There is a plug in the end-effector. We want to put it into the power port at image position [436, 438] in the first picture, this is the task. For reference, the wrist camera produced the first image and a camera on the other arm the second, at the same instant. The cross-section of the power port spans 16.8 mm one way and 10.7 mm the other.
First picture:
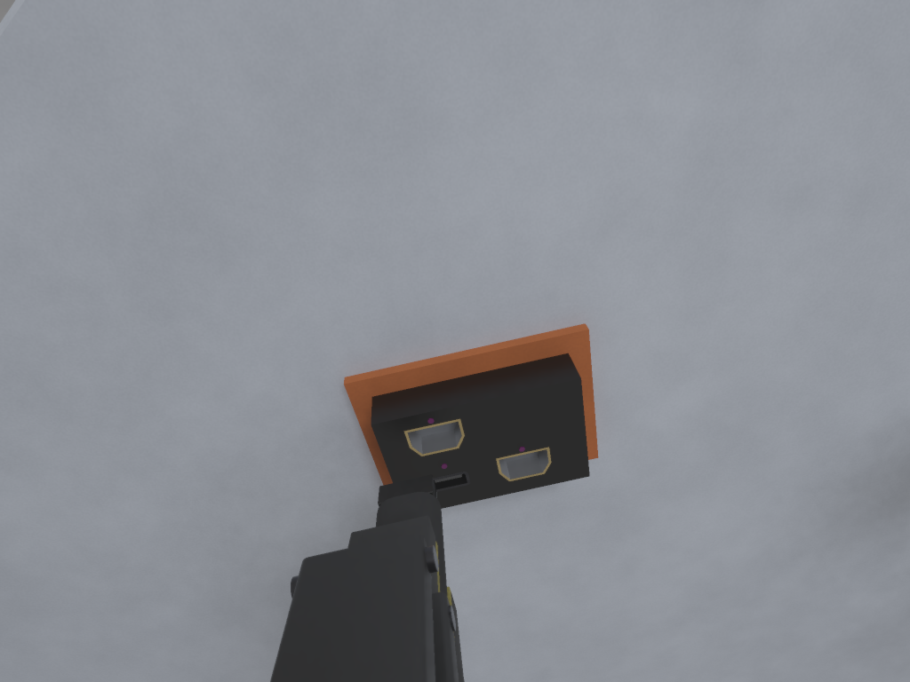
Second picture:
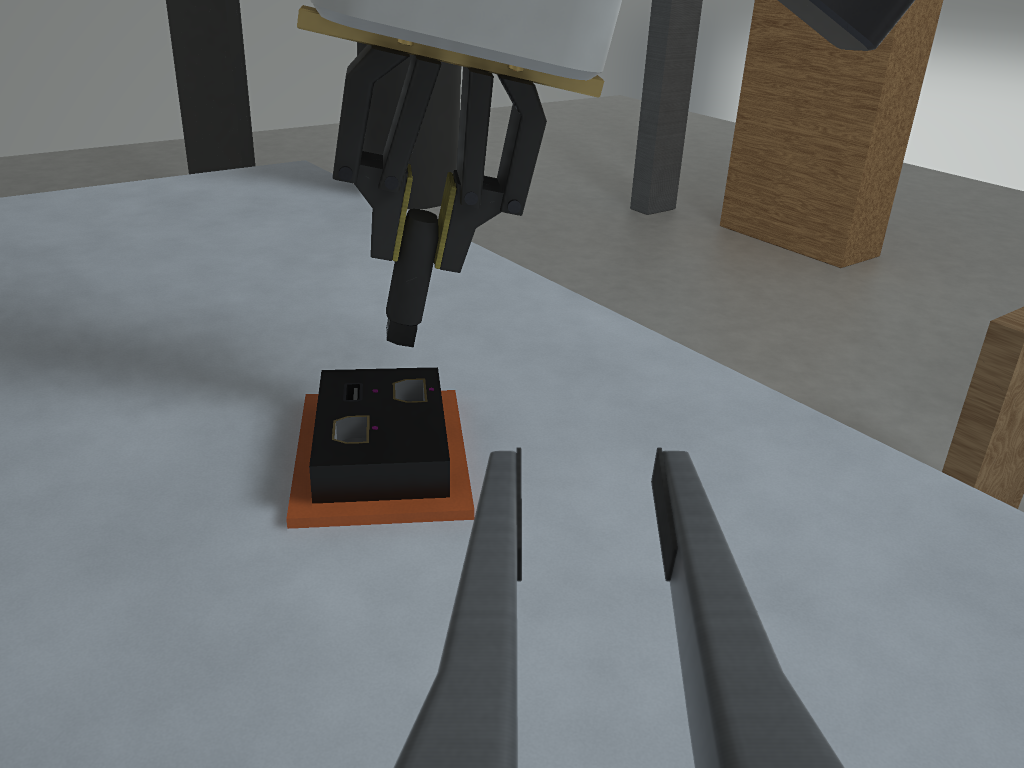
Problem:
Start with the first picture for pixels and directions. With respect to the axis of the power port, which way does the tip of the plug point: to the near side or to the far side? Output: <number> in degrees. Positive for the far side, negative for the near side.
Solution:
+11
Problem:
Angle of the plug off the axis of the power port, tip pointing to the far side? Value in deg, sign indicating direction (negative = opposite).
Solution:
+11
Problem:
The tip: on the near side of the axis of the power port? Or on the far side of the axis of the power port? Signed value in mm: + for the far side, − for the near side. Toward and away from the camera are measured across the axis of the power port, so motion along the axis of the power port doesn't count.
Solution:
+4.9
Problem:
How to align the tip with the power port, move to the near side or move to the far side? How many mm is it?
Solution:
near side, 4.9 mm
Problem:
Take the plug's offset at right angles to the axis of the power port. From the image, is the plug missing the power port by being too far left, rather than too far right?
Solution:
Yes
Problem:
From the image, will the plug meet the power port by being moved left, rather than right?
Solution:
No
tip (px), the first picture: (409,493)
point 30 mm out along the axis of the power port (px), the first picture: (444,511)
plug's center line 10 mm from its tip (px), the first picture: (409,514)
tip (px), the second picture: (399,336)
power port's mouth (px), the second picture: (409,390)
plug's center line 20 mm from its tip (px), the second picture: (409,287)
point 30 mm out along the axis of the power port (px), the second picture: (408,316)
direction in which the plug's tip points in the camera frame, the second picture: [-0.23, 0.87, 0.44]
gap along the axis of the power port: 17.6 mm
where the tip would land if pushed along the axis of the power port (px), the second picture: (400,378)
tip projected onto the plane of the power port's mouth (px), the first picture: (408,452)
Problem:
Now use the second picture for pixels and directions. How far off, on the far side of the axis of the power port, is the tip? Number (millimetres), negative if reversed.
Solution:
+10.2
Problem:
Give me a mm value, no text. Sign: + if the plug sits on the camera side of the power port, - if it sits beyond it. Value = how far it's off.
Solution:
-10.2
